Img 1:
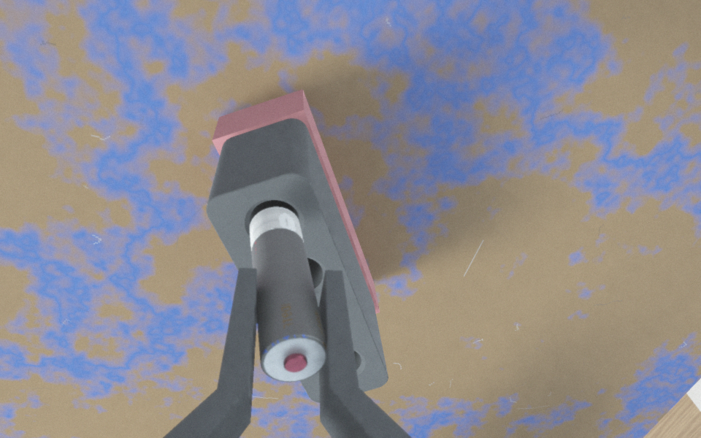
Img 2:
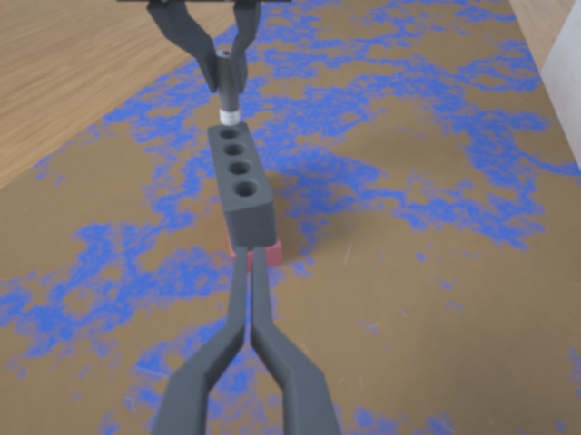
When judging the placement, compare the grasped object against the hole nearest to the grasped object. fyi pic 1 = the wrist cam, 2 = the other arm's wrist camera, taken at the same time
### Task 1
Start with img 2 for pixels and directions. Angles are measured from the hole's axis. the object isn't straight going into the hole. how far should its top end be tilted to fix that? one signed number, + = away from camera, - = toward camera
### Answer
+2°

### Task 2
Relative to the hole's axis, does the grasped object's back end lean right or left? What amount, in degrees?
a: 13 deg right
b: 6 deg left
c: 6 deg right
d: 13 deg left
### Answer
c

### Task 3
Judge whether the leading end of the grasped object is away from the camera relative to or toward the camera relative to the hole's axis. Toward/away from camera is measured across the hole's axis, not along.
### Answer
Away

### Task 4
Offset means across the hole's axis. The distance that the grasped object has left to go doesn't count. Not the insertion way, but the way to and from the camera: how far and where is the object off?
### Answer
4 mm too far from the camera

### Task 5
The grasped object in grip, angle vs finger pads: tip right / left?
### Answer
Left

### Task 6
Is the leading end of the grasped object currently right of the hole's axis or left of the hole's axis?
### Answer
Right

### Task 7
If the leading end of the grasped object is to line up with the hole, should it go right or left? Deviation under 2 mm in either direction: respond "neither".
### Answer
neither
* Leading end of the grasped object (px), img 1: [274, 227]
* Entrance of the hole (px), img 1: [274, 223]
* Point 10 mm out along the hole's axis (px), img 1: [273, 242]
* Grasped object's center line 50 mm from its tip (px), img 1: [295, 360]
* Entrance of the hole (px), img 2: [230, 132]
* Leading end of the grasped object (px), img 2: [230, 120]
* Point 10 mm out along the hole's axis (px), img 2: [228, 121]
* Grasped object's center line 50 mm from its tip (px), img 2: [226, 53]
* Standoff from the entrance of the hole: 8 mm
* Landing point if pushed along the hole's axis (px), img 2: [231, 129]
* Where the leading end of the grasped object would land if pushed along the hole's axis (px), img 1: [275, 212]
